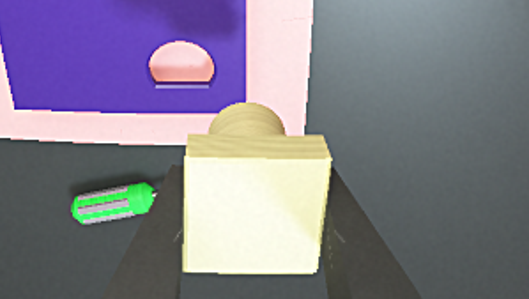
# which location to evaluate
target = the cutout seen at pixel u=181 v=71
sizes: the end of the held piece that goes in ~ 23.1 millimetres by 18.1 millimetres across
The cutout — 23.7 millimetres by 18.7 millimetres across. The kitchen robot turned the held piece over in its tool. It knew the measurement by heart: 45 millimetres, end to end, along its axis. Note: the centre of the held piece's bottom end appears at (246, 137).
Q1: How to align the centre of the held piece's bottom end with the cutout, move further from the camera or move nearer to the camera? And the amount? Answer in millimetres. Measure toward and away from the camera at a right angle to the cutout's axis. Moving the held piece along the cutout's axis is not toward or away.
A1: 7 mm further
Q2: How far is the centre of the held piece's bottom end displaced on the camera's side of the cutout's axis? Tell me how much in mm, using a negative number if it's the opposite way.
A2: 7
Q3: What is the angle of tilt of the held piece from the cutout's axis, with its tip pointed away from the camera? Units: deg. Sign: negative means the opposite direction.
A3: 14
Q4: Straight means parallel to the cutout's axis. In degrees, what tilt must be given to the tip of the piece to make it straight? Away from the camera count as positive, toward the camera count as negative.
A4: -14°
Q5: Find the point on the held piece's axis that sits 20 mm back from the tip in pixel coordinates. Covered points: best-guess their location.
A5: (249, 170)
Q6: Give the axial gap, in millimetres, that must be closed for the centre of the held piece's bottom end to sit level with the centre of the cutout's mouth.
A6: 44 mm
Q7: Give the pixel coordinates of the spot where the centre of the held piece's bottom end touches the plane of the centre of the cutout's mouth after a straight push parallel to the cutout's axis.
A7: (244, 57)
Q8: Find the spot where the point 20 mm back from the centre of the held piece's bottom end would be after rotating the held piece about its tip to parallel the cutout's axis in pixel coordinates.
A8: (247, 184)
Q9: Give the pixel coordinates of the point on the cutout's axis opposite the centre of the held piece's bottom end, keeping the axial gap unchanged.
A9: (170, 151)
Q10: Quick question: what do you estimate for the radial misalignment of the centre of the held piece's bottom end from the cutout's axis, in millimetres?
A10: 23
